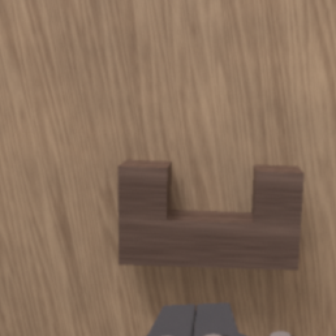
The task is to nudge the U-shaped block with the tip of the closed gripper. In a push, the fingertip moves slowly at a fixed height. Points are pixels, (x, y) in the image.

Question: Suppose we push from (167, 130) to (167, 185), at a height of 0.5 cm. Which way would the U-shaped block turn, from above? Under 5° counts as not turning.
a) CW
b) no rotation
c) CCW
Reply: c
